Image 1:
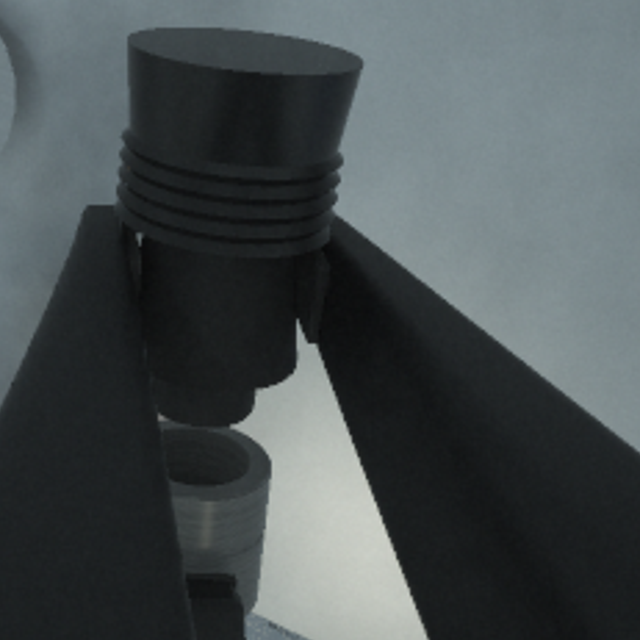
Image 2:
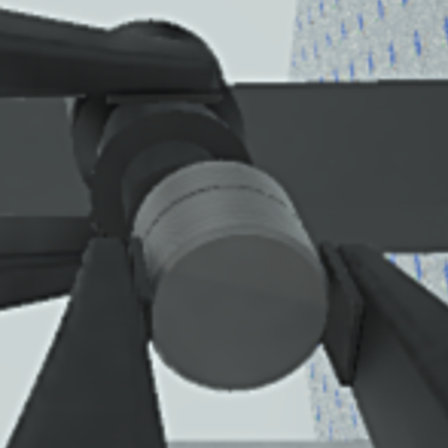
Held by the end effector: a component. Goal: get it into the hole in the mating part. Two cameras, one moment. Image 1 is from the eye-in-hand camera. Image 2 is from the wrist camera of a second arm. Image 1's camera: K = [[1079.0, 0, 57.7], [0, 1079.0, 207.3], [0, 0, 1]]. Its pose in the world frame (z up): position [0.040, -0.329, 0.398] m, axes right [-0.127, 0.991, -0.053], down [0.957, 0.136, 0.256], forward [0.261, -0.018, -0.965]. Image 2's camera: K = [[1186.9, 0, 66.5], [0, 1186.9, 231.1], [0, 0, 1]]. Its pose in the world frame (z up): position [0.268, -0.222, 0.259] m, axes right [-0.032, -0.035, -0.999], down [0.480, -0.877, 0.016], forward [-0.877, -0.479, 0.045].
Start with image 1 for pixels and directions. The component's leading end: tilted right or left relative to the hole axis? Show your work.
Leading end at (197, 400)
50 mm back along its center line: (241, 68)
If it were straight, that would be at (226, 66)
The difference has a component of 15.3 px right
At about 7.57 px/mm, that's 15.3 / 7.57 = 2.0 mm
Its back end leans asin(2.0 / 50) = 2° that way, so its leading end points left
=> Left

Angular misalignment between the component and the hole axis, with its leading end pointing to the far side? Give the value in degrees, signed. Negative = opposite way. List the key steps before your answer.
If it were straight, the component would be seen about 63° from end-on
It's seen about 62° from end-on
Its back end leans 63 - 62 = 1° to the near side, so its leading end points to the far side
=> 1

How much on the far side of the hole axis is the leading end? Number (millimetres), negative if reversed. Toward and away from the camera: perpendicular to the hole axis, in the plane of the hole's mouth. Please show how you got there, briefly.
Image 1: leading end at (197, 400), hole at (194, 455)
Image 2: leading end at (179, 211), hole at (214, 237)
Let g be the gap along the axis, d the offset away from image 1's camera, and s the offset to the right in image 1
s ≈ -0.2 mm
In image 1 it looks 8.0 mm out along the axis: 0.86 g + 0.5 d = 8.0
In image 2 it looks -3.9 mm across the axis (right is positive): 0.98 d + 0.19 s = -3.9
Solving: g = 11.6 mm, d = -3.9 mm
=> -3.9
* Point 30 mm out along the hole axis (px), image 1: (209, 275)
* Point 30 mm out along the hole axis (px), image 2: (191, 164)
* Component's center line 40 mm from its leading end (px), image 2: (152, 120)
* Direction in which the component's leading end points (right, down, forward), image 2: [0.04, 0.43, -0.90]
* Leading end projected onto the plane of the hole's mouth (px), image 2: (187, 242)
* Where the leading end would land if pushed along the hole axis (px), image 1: (192, 468)

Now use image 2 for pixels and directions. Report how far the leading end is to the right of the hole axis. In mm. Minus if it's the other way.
-3.9

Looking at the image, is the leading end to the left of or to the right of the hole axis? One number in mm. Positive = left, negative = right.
3.9
